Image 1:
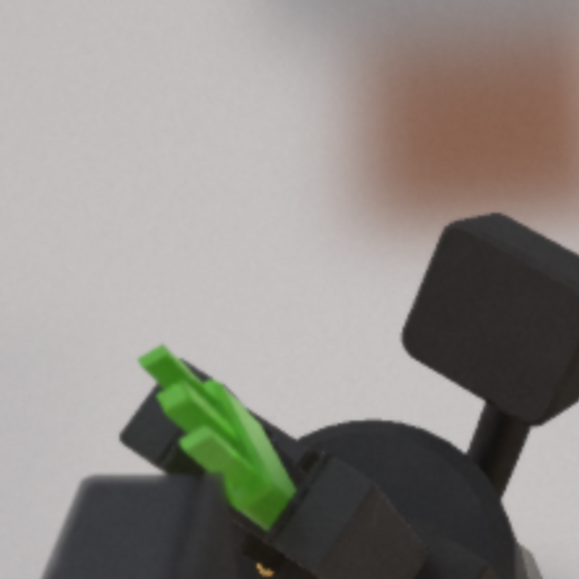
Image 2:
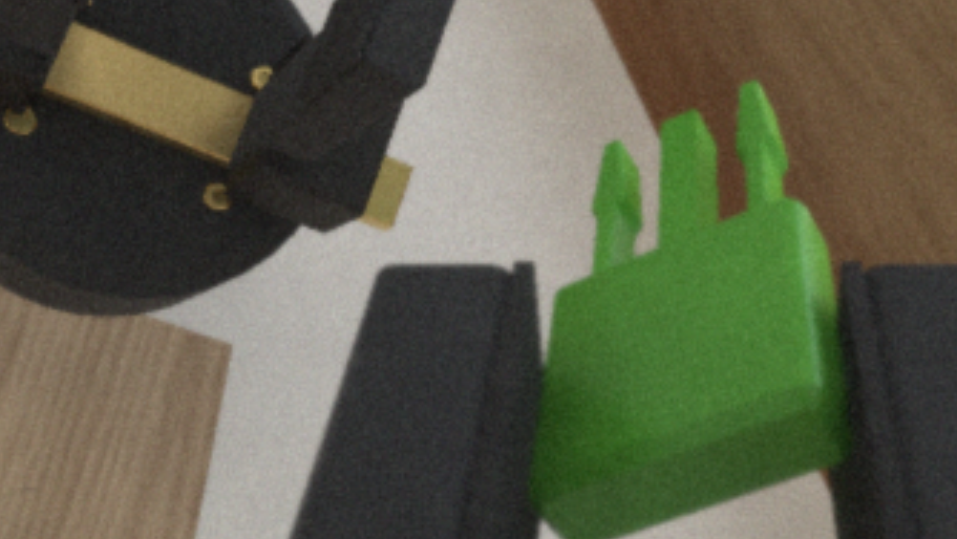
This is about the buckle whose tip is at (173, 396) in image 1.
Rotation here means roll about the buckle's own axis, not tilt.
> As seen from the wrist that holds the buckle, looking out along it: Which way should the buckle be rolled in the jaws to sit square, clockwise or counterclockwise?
clockwise

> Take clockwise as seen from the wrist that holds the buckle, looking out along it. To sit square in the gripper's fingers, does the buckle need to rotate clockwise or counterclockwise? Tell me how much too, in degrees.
clockwise, 26 deg

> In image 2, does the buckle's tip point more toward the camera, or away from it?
away
